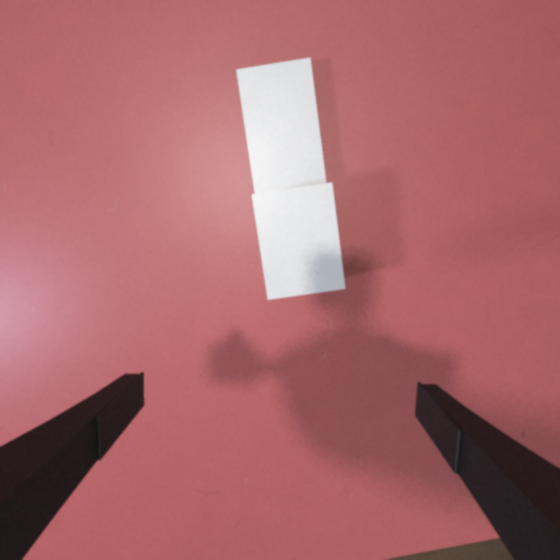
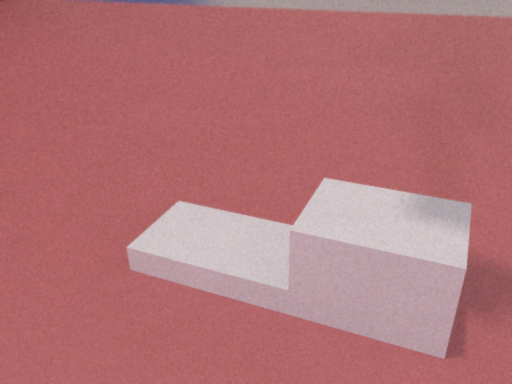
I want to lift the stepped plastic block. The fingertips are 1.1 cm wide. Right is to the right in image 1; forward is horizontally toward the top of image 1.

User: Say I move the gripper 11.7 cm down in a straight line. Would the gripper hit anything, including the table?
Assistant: No.
